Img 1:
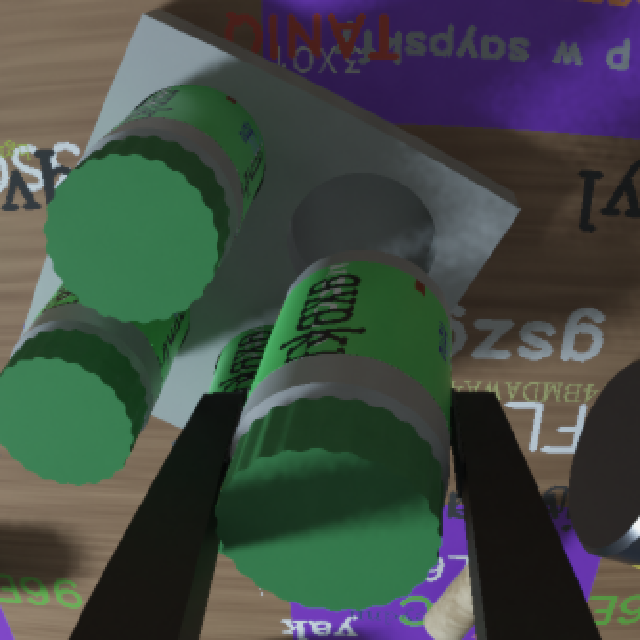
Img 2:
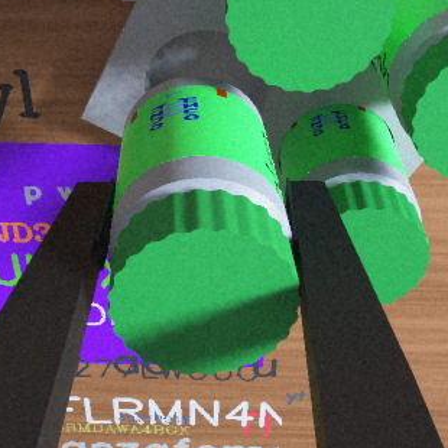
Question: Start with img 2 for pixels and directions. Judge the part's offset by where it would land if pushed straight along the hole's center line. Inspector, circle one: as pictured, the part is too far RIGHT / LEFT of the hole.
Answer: Left

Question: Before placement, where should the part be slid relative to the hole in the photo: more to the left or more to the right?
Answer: It should be slid more to the right.

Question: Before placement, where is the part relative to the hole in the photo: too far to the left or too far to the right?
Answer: It's too far to the left.

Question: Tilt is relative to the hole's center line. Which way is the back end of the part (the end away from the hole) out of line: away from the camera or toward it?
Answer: Toward it

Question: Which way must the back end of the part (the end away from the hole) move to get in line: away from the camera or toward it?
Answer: Away from the camera

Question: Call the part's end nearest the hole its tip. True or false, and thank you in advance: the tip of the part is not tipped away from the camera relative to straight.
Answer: False

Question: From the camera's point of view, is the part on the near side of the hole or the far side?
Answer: The near side.

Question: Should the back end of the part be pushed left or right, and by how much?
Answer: Left, 4°

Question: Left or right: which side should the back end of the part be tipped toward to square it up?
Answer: Left

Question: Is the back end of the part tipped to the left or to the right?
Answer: right
